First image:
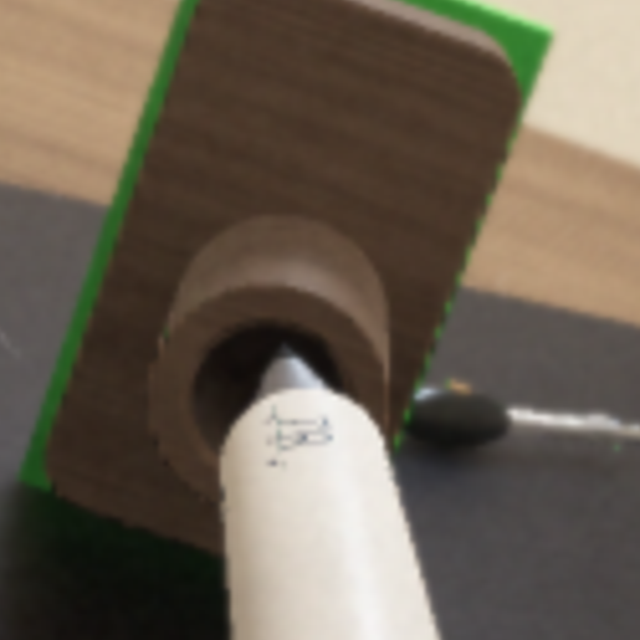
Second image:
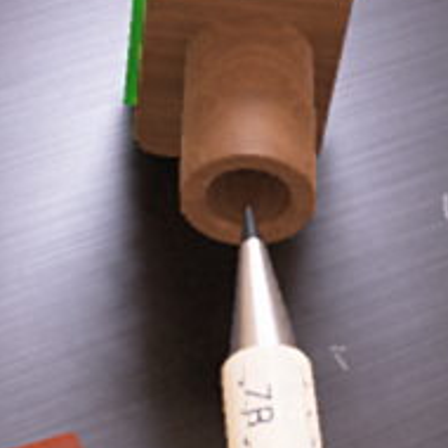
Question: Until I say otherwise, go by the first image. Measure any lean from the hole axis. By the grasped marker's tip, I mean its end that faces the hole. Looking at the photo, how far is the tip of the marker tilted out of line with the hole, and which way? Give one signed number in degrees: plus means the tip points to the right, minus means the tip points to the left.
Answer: -4.9°

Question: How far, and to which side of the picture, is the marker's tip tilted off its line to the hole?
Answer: 4.9° to the left

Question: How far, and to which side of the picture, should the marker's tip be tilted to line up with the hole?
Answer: 4.9° to the right

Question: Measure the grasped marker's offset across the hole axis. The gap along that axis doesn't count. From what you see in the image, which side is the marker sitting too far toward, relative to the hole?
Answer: The right

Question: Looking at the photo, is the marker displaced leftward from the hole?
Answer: No

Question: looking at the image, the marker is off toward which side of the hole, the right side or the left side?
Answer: the right side

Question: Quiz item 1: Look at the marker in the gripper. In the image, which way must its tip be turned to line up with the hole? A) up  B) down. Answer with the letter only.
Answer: B

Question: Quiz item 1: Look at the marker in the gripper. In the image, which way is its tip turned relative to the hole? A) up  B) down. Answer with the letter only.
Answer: A

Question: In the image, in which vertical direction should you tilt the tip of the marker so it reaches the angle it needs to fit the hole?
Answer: Down

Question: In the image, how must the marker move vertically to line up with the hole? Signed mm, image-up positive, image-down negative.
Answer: -8.2 mm

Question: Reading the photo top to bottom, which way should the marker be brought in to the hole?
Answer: Toward the bottom
